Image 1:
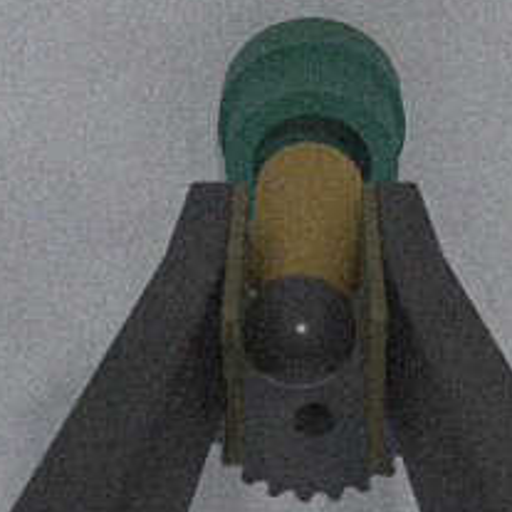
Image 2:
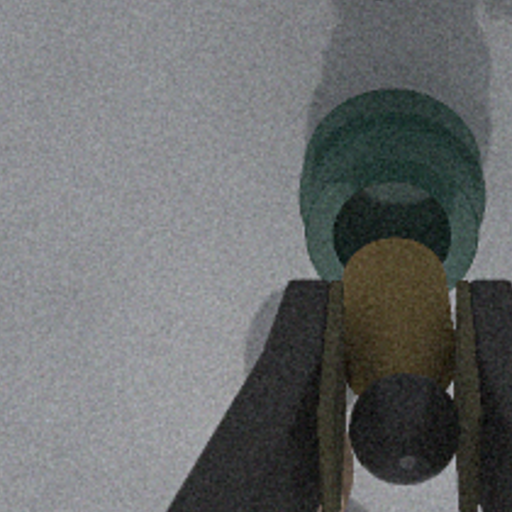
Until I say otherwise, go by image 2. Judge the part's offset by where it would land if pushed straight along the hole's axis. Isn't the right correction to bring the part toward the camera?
Yes

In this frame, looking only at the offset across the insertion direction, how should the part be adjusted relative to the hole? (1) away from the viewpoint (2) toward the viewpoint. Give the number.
2

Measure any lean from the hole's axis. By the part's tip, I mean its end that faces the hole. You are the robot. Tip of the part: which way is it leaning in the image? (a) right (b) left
b

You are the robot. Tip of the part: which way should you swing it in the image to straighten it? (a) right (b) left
a
